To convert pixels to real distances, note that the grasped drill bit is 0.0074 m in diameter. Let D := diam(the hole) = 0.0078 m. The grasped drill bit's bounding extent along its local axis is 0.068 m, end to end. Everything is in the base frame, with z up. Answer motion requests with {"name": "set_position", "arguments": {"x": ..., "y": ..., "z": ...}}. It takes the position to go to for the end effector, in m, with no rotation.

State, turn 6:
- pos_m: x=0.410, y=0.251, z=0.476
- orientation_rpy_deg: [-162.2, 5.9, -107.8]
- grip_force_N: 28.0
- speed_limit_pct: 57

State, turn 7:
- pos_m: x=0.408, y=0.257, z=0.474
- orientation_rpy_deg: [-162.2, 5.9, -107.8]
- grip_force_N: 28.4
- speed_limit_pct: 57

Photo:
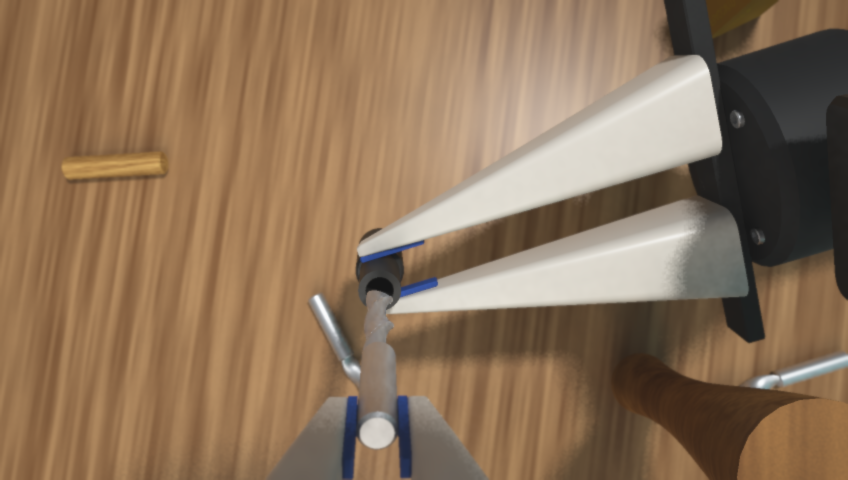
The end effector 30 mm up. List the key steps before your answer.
Now at x=0.408, y=0.257, z=0.474
Move by x=0.000, y=0.000, z=0.030
x: 0.408 + 0.000 = 0.408
y: 0.257 + 0.000 = 0.257
z: 0.474 + 0.030 = 0.504
Answer: {"name": "set_position", "arguments": {"x": 0.408, "y": 0.257, "z": 0.504}}
